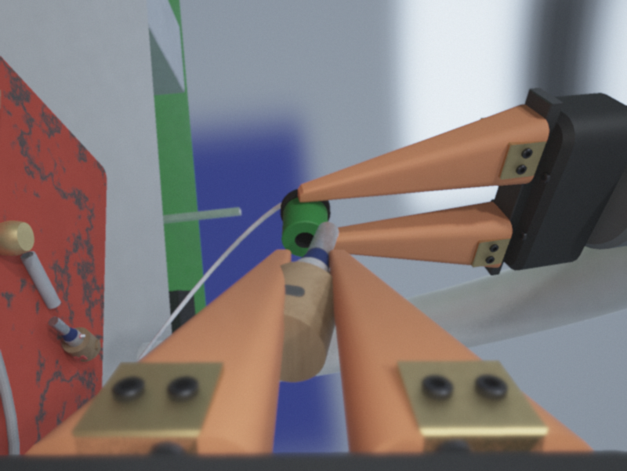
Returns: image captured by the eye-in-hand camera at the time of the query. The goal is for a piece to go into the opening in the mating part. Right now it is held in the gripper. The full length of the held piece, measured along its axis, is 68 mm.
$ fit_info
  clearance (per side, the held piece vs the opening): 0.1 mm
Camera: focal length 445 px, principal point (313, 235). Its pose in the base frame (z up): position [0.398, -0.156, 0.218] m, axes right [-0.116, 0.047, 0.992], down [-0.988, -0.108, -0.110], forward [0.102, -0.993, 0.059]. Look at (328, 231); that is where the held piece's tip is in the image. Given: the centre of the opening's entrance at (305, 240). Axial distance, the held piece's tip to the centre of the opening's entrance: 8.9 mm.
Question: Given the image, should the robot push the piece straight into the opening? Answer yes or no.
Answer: No. Tilt the piece's rear end 13 degrees right and 10 degrees away from the camera, pivoting on its tip. Move the piece 9.7 mm left and 12.1 mm away from the camera. Then slide it straight in.
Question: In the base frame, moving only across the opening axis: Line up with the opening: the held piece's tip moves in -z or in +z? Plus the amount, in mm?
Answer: -z, 10.0 mm
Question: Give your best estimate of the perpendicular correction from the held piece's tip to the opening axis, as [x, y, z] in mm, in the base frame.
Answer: [-7.5, -9.2, -10.0]
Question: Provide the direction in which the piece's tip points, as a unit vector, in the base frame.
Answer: [0.54, -0.78, 0.32]
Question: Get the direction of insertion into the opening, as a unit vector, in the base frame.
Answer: [0.71, -0.70, 0.11]
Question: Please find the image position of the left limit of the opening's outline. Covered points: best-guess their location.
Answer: (294, 240)
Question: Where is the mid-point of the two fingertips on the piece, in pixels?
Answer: (310, 257)
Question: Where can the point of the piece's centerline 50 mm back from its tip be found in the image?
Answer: (297, 308)
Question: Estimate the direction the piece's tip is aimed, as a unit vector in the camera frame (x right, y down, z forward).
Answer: [0.22, -0.48, 0.85]
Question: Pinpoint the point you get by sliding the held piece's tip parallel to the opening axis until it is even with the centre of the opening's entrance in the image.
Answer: (327, 217)
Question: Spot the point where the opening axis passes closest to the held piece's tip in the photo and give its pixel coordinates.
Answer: (305, 254)
